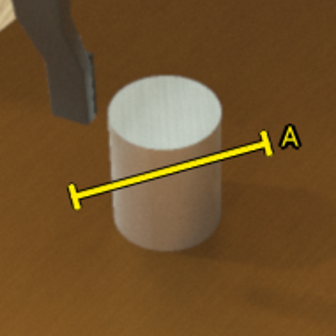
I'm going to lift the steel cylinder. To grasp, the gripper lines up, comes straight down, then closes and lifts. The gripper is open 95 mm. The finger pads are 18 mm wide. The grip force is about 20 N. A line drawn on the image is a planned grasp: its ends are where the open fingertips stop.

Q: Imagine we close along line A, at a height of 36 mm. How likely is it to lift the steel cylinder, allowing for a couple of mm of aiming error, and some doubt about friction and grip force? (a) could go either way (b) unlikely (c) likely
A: c
